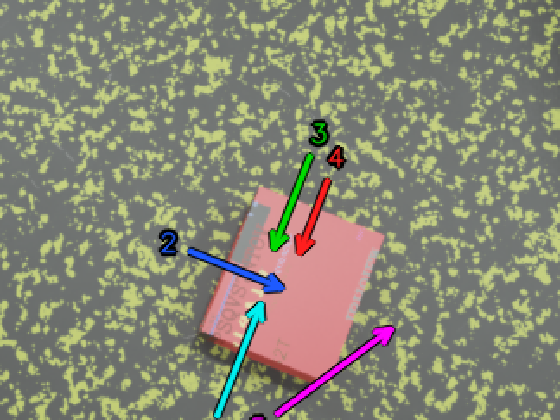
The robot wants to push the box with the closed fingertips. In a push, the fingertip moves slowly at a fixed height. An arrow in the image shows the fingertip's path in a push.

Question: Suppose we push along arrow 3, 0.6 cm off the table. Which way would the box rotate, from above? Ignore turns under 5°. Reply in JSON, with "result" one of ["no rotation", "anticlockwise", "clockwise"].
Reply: {"result": "anticlockwise"}
